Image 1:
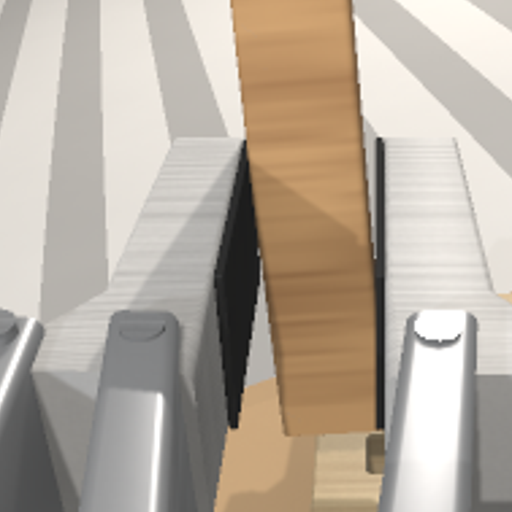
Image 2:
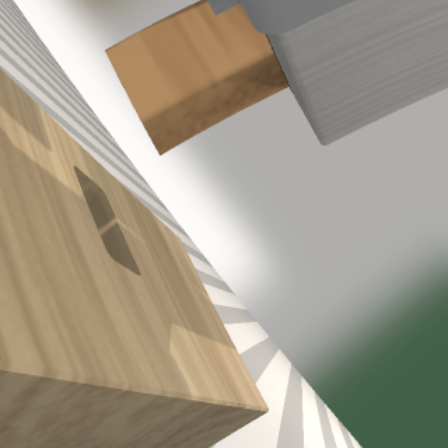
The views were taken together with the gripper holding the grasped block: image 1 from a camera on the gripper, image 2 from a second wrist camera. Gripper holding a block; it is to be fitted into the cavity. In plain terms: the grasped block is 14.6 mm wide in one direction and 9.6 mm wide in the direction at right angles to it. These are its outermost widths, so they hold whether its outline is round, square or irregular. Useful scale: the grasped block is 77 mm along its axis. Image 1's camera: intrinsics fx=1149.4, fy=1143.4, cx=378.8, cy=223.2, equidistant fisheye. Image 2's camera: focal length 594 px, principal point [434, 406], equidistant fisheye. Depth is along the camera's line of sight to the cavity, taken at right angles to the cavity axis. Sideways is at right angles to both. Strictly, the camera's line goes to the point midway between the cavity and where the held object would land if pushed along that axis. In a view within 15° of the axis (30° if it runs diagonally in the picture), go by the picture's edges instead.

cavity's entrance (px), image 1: [416, 452]
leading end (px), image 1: [335, 416]
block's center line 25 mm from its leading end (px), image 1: [318, 258]
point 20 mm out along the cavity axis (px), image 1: [413, 341]
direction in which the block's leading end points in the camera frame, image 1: [0.08, 0.93, 0.36]
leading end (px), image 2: [131, 102]
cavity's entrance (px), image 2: [106, 220]
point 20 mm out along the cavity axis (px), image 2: [239, 138]
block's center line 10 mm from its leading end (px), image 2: [199, 65]
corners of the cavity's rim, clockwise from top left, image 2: [71, 162], [104, 191], [142, 278], [109, 257]
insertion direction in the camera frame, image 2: [-0.86, 0.50, -0.08]
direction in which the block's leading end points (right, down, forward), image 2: [-0.83, 0.53, -0.18]
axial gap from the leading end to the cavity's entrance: 10 mm
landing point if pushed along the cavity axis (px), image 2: [67, 144]
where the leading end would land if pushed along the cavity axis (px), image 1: [339, 470]
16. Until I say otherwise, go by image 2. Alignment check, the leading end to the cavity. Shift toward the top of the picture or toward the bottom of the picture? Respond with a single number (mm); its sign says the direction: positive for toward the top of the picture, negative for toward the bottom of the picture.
-12
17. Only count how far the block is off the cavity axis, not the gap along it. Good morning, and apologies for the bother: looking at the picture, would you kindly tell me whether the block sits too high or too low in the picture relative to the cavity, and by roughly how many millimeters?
Too high, by 12 mm
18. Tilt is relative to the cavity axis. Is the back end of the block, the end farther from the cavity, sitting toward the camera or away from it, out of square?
Away from it
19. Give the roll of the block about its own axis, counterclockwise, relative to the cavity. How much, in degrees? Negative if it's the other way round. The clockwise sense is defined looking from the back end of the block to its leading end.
0
